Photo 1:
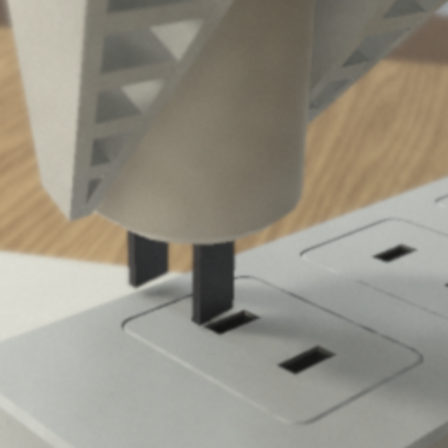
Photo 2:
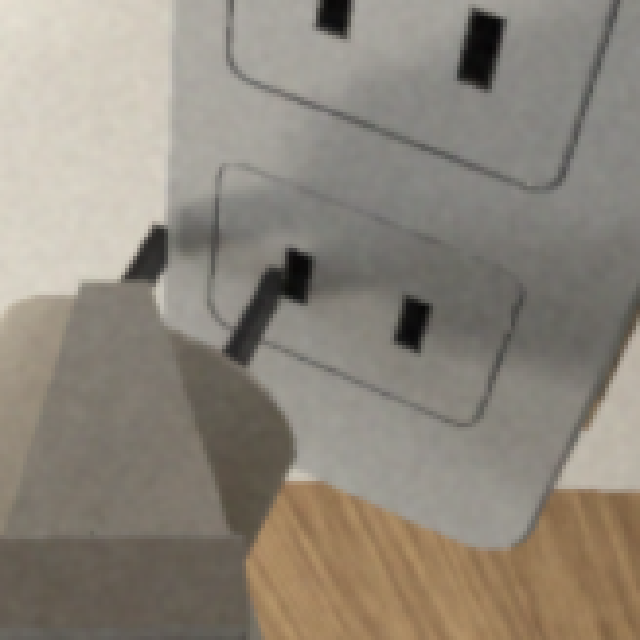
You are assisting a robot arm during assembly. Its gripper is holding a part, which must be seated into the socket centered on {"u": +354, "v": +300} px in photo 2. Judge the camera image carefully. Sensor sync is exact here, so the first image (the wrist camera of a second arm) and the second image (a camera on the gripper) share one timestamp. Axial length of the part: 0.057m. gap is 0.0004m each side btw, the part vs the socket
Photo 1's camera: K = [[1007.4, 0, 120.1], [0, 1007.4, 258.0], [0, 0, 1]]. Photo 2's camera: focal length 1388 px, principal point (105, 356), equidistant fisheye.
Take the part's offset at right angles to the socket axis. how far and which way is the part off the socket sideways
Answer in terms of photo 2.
13.8 mm left

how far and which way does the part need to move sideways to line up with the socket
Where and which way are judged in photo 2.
13.8 mm right

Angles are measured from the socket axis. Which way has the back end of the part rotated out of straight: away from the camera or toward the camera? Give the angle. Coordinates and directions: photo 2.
Away from the camera, 5°

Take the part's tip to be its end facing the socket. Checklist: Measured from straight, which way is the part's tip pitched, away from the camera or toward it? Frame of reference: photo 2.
The tip is pitched 5° toward the camera.

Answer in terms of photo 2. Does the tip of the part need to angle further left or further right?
Further right

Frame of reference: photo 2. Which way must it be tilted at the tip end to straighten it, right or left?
right

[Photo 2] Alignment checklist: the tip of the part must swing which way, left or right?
right

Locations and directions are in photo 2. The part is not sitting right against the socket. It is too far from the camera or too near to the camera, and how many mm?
Too far from the camera, by 5.5 mm.
